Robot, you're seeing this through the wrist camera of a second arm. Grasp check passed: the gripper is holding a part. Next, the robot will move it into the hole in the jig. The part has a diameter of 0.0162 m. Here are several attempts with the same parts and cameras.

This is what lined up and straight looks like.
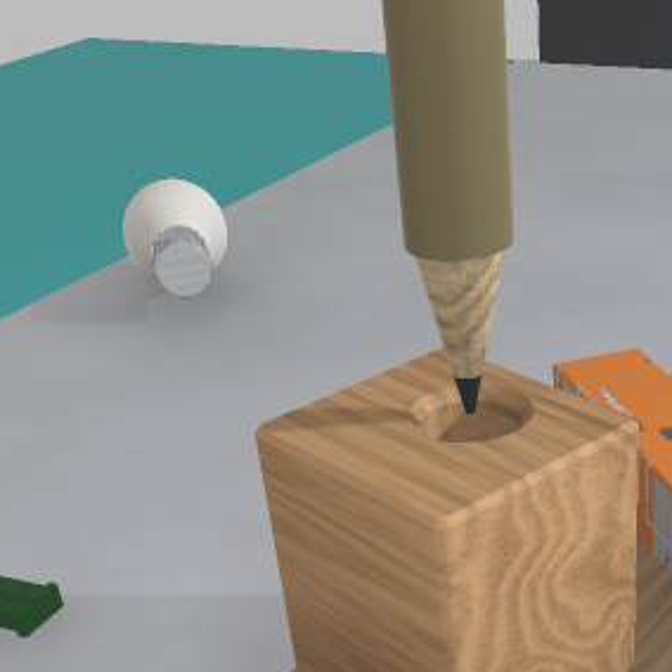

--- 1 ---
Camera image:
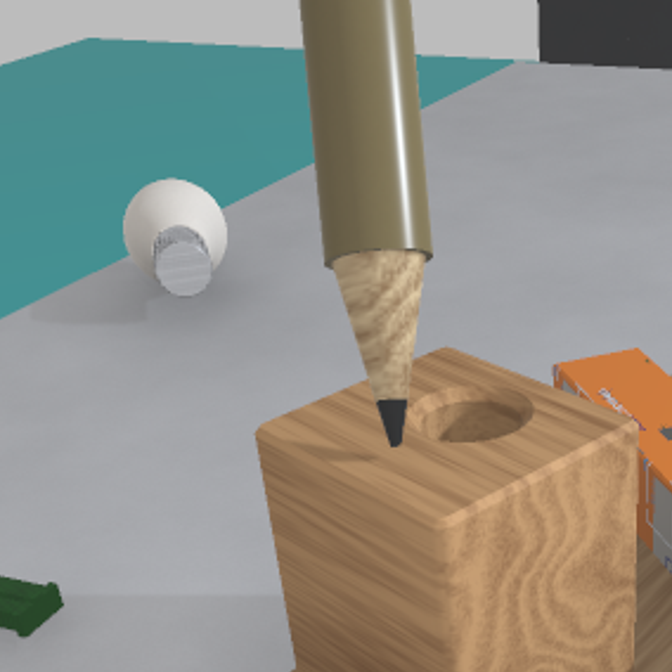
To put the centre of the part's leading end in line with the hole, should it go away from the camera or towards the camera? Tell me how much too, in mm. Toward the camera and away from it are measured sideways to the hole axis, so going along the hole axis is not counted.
13.4 mm away
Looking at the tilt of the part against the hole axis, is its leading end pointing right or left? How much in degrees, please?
0.2 degrees right
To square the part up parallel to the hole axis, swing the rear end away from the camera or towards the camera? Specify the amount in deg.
30.9 degrees towards
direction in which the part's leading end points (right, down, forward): [0.09, 0.99, 0.09]
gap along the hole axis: 2.0 mm

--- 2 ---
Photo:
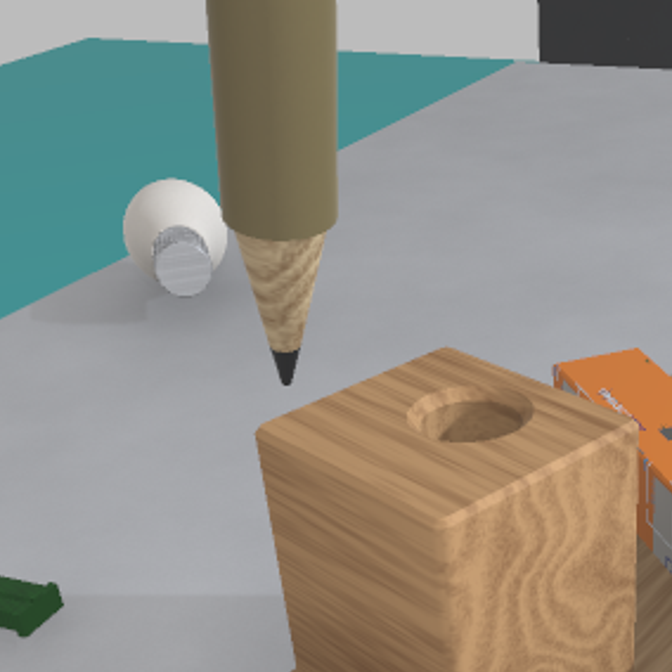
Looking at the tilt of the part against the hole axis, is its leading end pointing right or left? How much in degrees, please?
6.3 degrees left
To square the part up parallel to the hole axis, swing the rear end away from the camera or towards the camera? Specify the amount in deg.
8.3 degrees away
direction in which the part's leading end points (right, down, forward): [-0.06, 0.72, 0.69]
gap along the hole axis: 8.2 mm

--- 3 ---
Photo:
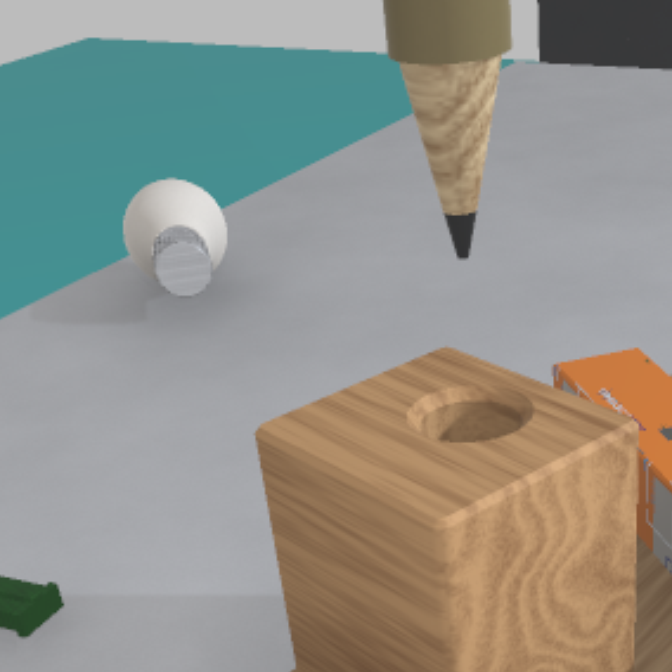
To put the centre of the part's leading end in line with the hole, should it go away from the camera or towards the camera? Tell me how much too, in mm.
6.7 mm away
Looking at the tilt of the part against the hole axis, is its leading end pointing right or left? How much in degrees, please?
0.0 degrees
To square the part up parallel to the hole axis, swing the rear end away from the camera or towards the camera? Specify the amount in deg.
0.0 degrees
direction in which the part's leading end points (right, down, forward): [0.06, 0.81, 0.59]
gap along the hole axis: 27.5 mm

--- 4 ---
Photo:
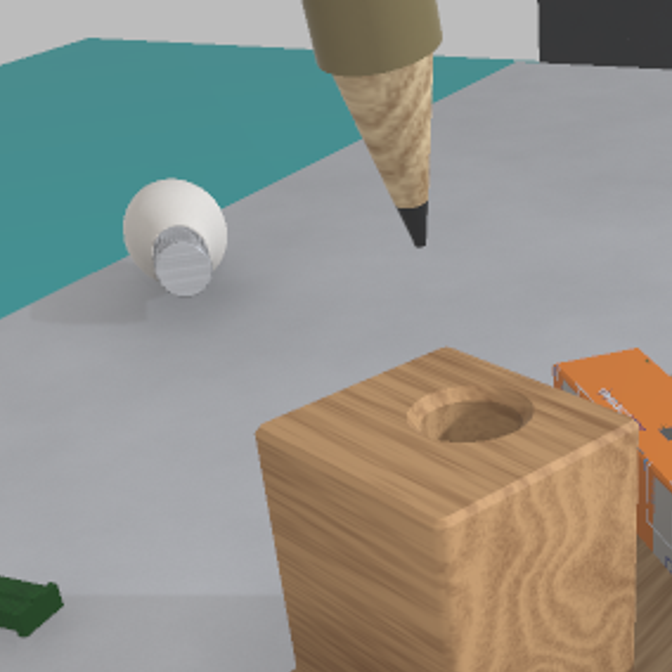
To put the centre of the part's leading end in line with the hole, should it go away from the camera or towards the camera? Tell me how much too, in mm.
7.4 mm away
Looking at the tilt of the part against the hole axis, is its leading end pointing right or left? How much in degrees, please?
6.3 degrees right
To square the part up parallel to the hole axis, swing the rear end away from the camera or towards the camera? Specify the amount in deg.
9.9 degrees away
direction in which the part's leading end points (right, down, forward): [0.16, 0.68, 0.71]
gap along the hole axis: 30.1 mm

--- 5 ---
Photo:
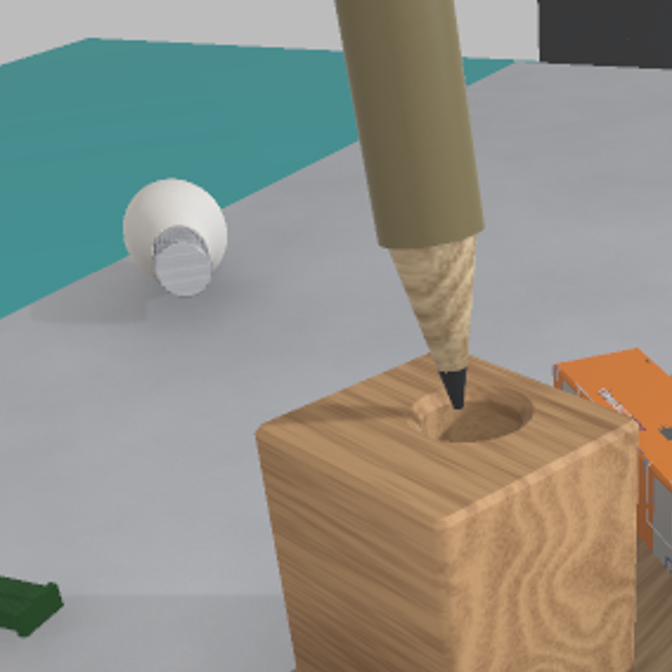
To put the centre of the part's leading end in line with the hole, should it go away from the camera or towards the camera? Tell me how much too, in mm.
0.7 mm towards
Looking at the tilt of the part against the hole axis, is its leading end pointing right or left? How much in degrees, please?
4.7 degrees right
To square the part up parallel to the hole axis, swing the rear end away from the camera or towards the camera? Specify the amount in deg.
6.1 degrees towards
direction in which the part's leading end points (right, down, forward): [0.15, 0.86, 0.50]
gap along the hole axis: 0.6 mm

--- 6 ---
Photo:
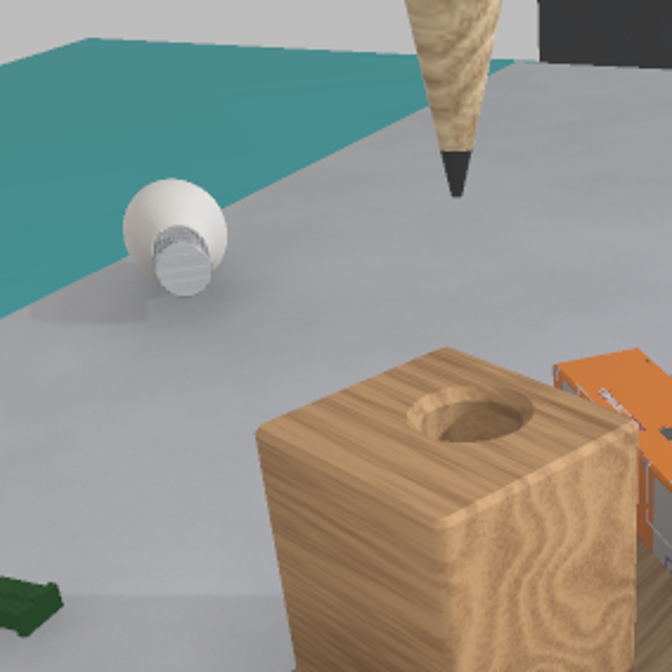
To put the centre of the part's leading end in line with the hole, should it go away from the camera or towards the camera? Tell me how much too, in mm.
4.8 mm towards
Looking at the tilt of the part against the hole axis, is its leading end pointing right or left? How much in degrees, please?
2.9 degrees left
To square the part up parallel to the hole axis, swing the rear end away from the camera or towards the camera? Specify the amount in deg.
2.8 degrees towards
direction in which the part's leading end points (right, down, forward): [0.01, 0.84, 0.55]
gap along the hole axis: 32.7 mm

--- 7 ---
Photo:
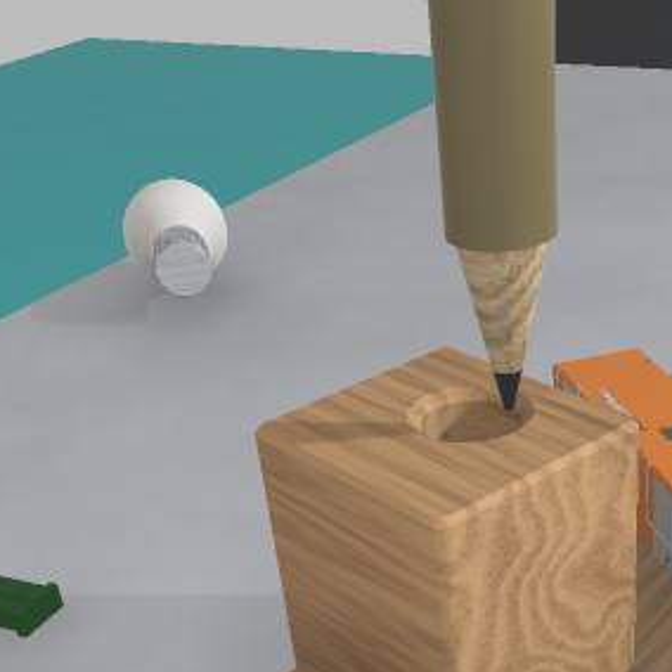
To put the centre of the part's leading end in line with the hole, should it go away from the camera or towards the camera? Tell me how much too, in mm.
5.2 mm away
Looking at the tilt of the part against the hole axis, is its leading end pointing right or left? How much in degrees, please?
0.1 degrees left
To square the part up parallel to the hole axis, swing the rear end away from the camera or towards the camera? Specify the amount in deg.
0.4 degrees away
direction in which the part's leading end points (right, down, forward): [0.06, 0.80, 0.59]
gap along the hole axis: 3.0 mm
